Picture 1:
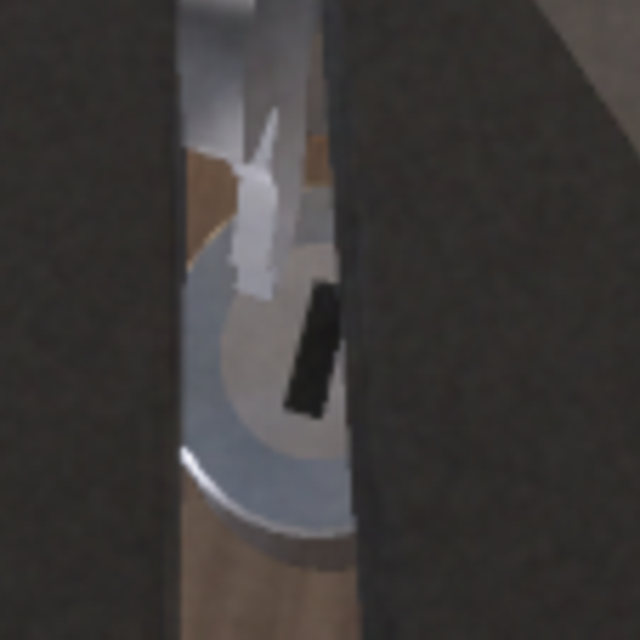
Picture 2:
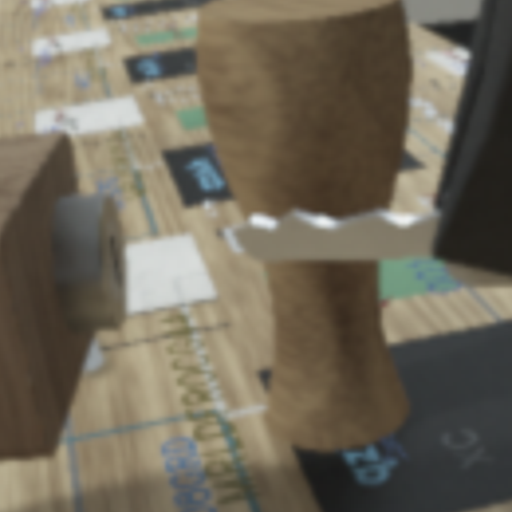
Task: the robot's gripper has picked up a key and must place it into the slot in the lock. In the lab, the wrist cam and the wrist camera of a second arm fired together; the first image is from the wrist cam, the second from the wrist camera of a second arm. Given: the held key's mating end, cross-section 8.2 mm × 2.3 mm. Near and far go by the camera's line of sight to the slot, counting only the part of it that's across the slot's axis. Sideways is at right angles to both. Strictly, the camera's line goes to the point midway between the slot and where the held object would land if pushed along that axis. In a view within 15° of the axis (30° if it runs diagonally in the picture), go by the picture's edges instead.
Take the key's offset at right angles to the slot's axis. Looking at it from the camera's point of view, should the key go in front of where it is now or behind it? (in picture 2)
behind

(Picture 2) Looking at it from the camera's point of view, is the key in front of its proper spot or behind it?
front

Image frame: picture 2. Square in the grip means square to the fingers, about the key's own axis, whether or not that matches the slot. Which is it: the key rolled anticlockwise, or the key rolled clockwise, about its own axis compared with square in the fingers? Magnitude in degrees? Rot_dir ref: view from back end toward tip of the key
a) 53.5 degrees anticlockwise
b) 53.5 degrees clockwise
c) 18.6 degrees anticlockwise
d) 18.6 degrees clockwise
d

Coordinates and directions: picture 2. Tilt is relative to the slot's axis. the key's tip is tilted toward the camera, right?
no

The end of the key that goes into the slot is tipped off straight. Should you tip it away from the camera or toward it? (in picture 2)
toward

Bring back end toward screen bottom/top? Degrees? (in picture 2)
Toward screen top, 3.9°

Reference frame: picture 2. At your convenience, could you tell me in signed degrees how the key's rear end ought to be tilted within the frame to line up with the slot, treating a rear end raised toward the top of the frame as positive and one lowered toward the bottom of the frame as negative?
+3.9°
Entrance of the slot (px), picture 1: (318, 347)
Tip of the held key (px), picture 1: (267, 264)
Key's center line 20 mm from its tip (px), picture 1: (267, 130)
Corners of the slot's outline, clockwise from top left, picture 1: (314, 278), (353, 288), (322, 420), (282, 409)
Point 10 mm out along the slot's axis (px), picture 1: (299, 293)
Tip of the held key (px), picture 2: (237, 236)
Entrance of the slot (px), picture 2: (115, 260)
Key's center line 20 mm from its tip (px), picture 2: (357, 233)
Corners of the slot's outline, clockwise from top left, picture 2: (112, 233), (120, 281), (118, 288), (109, 239)
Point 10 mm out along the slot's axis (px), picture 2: (173, 255)
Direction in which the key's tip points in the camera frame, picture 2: [-1.00, 0.01, 0.08]
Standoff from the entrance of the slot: 21 mm
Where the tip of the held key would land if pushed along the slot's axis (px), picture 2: (113, 248)
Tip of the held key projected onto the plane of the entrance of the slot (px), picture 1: (311, 383)
